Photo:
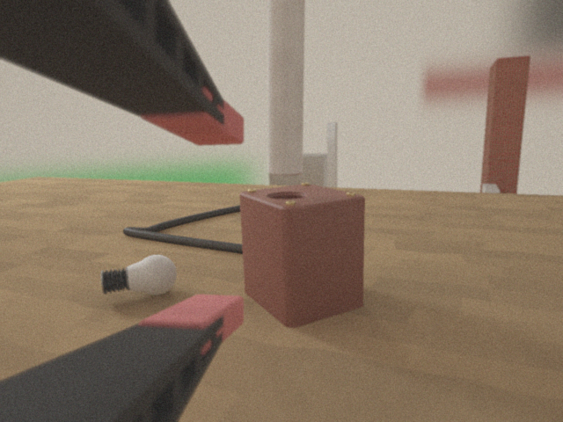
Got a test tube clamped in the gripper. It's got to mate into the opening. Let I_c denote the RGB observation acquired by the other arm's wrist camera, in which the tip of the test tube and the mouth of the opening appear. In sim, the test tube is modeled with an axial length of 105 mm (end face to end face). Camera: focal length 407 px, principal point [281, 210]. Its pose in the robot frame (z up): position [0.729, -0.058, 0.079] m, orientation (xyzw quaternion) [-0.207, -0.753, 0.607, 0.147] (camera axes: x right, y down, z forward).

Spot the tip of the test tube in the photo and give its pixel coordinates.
[285, 173]
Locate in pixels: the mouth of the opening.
[287, 195]
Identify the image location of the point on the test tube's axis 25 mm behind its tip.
[285, 115]
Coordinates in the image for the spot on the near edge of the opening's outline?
[287, 198]
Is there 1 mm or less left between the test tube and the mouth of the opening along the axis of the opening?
No
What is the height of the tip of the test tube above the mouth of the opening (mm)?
9.6
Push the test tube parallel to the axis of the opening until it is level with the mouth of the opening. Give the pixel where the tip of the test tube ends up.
[285, 195]
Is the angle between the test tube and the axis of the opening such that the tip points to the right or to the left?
Left
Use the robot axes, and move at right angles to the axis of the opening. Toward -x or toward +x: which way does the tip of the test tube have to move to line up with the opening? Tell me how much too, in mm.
0.9 mm -x
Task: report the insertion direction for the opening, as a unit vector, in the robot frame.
[0.00, 0.00, -1.00]
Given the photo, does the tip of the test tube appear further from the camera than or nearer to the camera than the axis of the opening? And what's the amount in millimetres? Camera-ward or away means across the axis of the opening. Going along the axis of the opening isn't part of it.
Unclear from this view: probably between 6.0 mm nearer and 4.0 mm further. A closer look or another angle would help.
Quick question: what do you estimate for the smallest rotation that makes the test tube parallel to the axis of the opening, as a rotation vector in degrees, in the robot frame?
[1, 2, 0]
